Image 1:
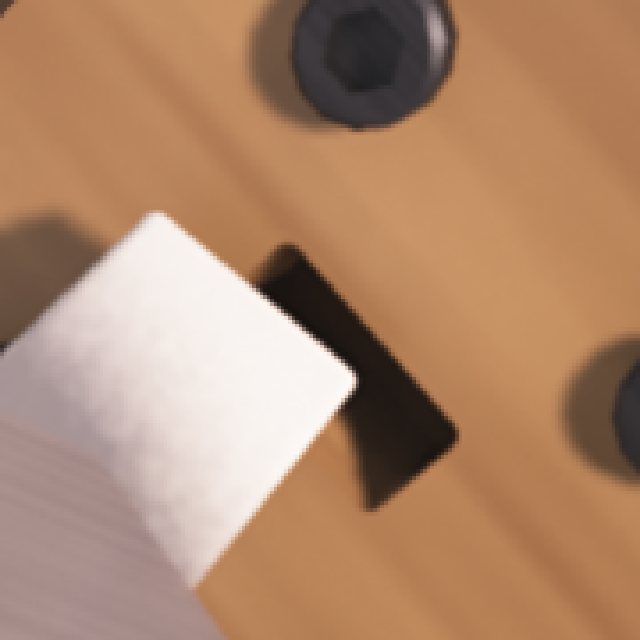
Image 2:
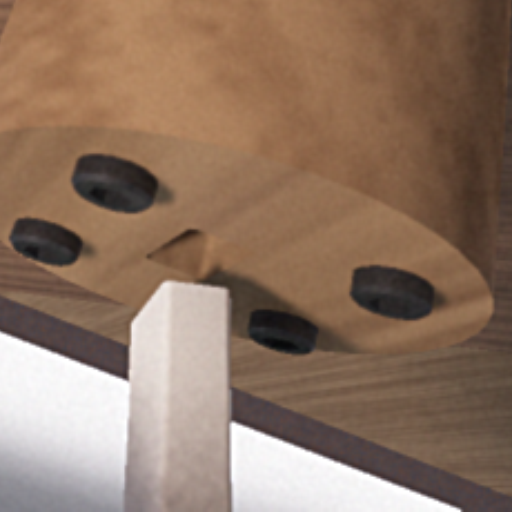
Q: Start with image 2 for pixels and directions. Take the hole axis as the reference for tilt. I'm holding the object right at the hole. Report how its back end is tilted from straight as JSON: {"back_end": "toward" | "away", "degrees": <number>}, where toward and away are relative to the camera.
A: {"back_end": "toward", "degrees": 4}
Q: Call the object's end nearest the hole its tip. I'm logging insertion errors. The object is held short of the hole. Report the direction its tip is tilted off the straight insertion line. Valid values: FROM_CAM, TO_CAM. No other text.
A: FROM_CAM
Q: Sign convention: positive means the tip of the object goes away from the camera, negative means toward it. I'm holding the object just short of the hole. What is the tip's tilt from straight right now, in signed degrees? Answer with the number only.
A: 4
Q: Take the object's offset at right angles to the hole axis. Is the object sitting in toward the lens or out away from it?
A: out
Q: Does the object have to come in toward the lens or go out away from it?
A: in
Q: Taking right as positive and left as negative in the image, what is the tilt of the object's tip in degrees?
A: -13°
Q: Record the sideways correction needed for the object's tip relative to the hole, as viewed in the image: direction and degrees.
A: Right, 13°
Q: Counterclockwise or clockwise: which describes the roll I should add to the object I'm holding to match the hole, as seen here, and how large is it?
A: Clockwise, 5°.
